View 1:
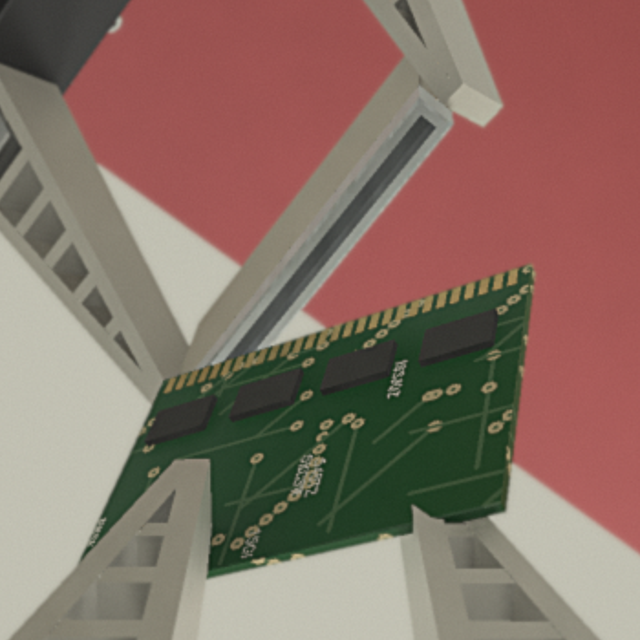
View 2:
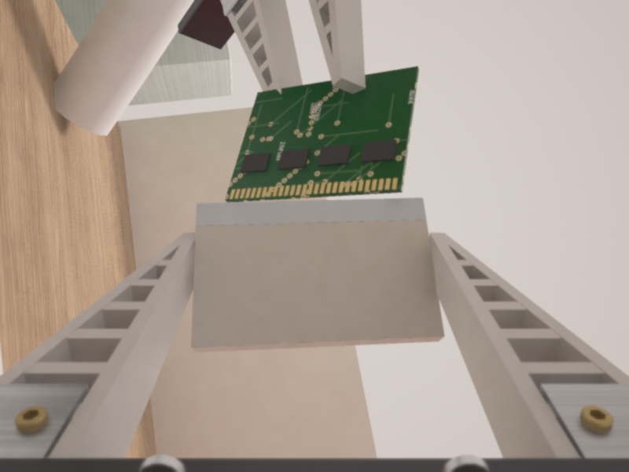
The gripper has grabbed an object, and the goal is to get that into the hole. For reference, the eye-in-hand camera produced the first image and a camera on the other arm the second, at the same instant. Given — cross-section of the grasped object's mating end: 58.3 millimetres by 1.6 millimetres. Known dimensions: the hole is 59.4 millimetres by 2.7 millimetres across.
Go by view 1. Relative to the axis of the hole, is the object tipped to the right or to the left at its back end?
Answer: left

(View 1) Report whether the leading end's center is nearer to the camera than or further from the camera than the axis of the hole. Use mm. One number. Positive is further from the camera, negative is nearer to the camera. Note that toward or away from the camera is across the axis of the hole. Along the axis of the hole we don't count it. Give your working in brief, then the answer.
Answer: View 1: leading end at (336, 329), hole at (295, 286)
View 2: leading end at (306, 197), hole at (310, 204)
Let g be the gap along the axis, d the offset away from view 1's camera, and s the offset to the right in view 1
s ≈ 6.7 mm
In view 1 it looks 4.6 mm out along the axis: 0.38 g + 0.92 d - 0.05 s = 4.6
In view 2 it looks 2.3 mm out along the axis: 0.89 g - 0.24 d - 0.39 s = 2.3
Solving: g = 6.3 mm, d = 2.8 mm
=> 2.8

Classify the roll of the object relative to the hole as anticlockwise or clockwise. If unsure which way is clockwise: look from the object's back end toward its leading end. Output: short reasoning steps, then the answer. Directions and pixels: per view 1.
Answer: Across its leading end, its midline runs from (171, 381) to (526, 269)
Matched to the hole, that would run from (230, 438) to (466, 194)
So it's rolled about 27° clockwise
=> clockwise

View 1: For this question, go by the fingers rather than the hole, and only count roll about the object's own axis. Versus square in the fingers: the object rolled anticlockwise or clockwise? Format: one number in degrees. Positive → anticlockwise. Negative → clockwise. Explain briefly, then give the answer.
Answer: Across its leading end, its midline runs from (171, 381) to (526, 269)
Square in the fingers, that would run from (142, 305) to (539, 355)
So it's rolled about 28° anticlockwise
=> 28

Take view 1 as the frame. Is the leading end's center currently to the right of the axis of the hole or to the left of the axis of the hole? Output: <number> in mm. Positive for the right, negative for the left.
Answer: 6.7

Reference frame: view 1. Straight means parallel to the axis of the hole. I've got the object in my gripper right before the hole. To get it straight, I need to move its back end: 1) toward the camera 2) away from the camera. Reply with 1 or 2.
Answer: 1

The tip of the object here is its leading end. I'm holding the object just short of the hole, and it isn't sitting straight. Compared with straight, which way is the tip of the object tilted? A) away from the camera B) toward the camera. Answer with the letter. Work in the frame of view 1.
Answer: B
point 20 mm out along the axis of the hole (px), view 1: (282, 344)
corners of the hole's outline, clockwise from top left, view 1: (420, 114), (436, 127), (188, 432), (173, 423)
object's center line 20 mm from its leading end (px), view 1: (307, 420)
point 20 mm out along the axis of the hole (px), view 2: (307, 144)
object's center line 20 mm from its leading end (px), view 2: (318, 142)
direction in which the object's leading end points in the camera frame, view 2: [-0.19, 0.89, -0.43]
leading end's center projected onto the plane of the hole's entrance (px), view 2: (307, 215)
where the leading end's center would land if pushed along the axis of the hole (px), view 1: (338, 312)

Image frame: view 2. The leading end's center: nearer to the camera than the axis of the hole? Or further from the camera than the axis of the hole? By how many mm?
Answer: further, 7.2 mm
